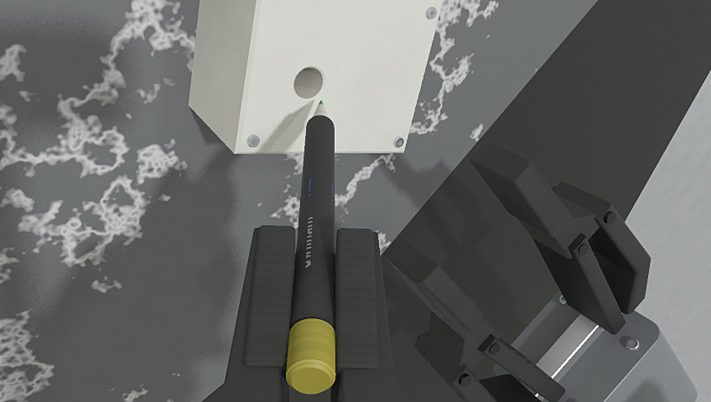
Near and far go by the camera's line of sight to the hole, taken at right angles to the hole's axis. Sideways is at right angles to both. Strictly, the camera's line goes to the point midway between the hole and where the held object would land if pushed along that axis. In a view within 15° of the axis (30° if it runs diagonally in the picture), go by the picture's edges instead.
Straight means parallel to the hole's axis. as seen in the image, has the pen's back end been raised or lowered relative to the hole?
it's been lowered.

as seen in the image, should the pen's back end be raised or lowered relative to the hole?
it should be raised.

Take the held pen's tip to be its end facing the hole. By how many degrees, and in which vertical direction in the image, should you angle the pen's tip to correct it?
19.7° down

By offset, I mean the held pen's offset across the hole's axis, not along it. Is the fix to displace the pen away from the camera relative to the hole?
No

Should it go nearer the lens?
Yes

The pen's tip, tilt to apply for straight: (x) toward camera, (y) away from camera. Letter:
x

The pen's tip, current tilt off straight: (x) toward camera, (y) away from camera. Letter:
y

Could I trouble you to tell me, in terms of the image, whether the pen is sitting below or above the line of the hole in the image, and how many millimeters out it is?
Below, 2.7 mm

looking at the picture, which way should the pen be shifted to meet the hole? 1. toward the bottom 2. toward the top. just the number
2
